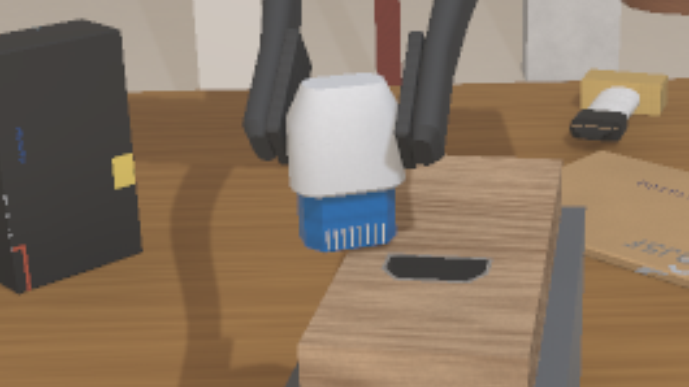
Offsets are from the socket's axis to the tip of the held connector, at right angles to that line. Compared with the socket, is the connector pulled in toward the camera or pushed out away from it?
Pushed out
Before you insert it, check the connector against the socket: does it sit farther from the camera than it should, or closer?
Farther
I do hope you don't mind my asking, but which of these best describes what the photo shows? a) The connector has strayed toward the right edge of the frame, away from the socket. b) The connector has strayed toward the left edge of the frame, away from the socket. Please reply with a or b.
b
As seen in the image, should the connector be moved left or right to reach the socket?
Right
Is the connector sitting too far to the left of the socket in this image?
Yes
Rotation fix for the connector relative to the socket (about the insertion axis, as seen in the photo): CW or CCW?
CW
